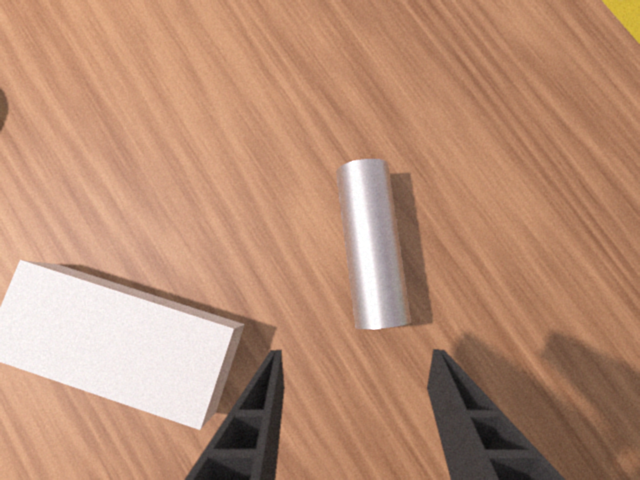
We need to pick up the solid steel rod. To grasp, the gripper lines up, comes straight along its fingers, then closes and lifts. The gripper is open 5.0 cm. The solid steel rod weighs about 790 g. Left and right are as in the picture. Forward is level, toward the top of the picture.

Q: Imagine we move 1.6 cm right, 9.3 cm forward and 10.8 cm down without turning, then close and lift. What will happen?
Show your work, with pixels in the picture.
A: Open fingertips: [327, 190] and [403, 189]
Their height above the table: 1.9 cm
Way in: clear.
The fingers overlap it by 2.6 cm from their tips.
Width at the pads: 3.6 cm
Once gripped, the pads press on it about 10° from head-on.
Weight: about 790 g
Center of mass: [372, 244]
That's more twist than the pads can resist.
Answer: It swings in the fingers, since they grip too far from its center of mass.
